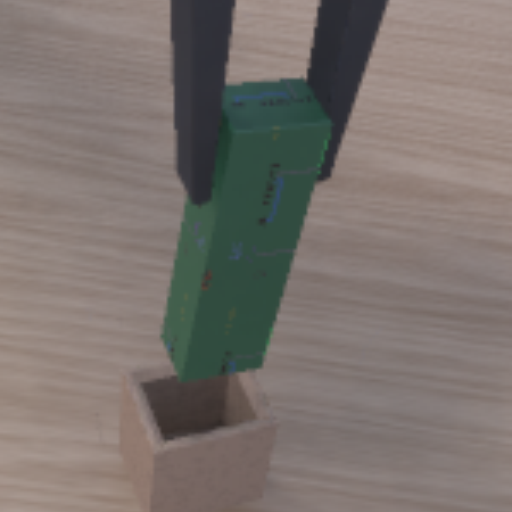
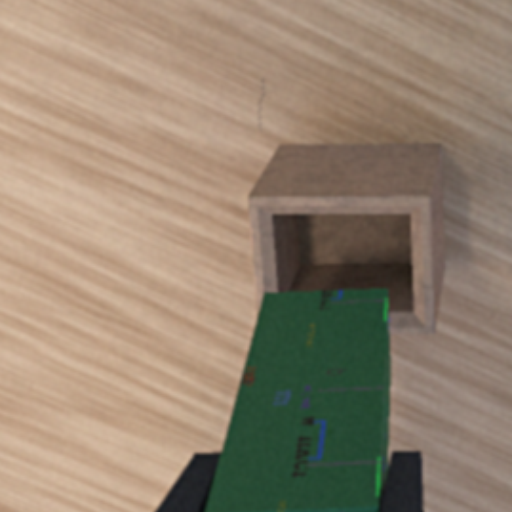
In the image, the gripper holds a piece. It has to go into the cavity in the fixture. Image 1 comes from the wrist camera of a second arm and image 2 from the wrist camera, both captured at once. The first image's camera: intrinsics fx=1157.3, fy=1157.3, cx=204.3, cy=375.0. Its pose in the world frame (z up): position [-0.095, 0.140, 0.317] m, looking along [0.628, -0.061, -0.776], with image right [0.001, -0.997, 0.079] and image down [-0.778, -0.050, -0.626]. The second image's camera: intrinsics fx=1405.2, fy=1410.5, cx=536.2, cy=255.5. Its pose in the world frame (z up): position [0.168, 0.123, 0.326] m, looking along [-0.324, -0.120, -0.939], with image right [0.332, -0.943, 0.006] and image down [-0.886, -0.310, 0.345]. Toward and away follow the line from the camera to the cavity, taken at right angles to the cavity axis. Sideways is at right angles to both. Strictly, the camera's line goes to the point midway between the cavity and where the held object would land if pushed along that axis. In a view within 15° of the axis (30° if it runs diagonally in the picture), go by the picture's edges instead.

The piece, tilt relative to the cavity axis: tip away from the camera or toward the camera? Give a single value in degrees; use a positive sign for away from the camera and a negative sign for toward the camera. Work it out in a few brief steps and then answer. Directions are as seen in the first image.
Tip at (210, 353)
50 mm back along its center line: (250, 184)
If it were straight, that would be at (232, 187)
The difference has a component of 6.3 px away from the camera
At about 3.47 px/mm, that's 6.3 / 3.47 = 1.8 mm
Its back end leans asin(1.8 / 50) = 2° that way, so its tip points toward the camera
So: -2
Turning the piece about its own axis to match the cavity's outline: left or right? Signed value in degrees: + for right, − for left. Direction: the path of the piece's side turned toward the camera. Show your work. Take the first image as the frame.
Across its tip, its midline runs from (172, 360) to (248, 347)
Matched to the cavity, that would run from (172, 360) to (248, 347)
So it's rolled about 0°
So: 0
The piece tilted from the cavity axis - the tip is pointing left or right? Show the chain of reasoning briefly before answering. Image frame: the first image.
Tip at (210, 353)
50 mm back along its center line: (250, 184)
If it were straight, that would be at (232, 187)
The difference has a component of 17.9 px right
At about 5.17 px/mm, that's 17.9 / 5.17 = 3.5 mm
Its back end leans asin(3.5 / 50) = 4° that way, so its tip points left
So: Left
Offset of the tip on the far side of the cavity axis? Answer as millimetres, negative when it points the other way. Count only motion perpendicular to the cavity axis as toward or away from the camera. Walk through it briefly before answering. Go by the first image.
The first image: tip at (210, 353), cavity at (199, 395)
The second image: tip at (328, 330), cavity at (342, 268)
Let g be the gap along the axis, d the offset away from the first image's camera, and s the offset to the right in the first image
s ≈ 1.4 mm
In the first image it looks 9.8 mm out along the axis: 0.62 g + 0.79 d = 9.8
In the second image it looks 10.1 mm out along the axis: 0.37 g - 0.92 d + 0.07 s = 10.1
Solving: g = 19.6 mm, d = -3.0 mm
So: -3.0
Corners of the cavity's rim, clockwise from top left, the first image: (140, 378), (232, 357), (259, 414), (164, 436)
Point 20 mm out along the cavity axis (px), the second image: (327, 312)
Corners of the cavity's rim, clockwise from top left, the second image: (269, 218), (409, 217), (413, 316), (277, 317)
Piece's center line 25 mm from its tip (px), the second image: (319, 397)
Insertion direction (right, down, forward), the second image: [-0.01, -0.35, 0.94]
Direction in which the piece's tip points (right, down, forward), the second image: [-0.08, -0.34, 0.94]
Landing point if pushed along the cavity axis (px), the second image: (343, 285)
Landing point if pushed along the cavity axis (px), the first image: (203, 406)
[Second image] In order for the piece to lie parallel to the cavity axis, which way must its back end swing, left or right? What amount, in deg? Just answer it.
Left, 4 degrees
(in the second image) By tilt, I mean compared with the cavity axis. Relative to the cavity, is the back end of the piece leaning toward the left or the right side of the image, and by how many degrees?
Toward the right side, 4 degrees
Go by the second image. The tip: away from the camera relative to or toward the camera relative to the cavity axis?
Away
